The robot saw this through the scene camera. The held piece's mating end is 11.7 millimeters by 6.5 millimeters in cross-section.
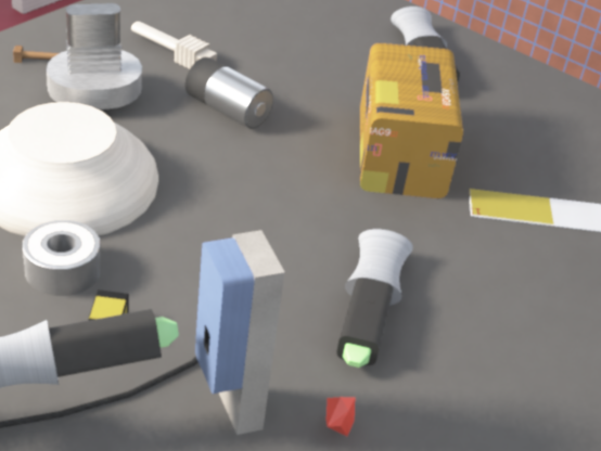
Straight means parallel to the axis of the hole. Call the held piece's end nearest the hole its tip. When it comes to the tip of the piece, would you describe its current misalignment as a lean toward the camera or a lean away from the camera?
Toward
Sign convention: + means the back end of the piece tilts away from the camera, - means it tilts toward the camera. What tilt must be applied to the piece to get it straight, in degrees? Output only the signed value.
-7
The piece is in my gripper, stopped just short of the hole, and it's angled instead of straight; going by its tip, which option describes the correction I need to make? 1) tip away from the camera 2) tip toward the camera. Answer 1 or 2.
1
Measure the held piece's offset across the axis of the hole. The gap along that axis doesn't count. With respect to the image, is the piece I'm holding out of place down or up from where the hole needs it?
up
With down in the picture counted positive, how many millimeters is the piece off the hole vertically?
-7 mm
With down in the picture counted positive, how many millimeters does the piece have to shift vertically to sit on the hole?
7 mm
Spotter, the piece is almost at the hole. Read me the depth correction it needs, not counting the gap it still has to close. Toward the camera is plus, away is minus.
+6 mm
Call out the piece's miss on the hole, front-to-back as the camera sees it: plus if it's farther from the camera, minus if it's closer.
+6 mm
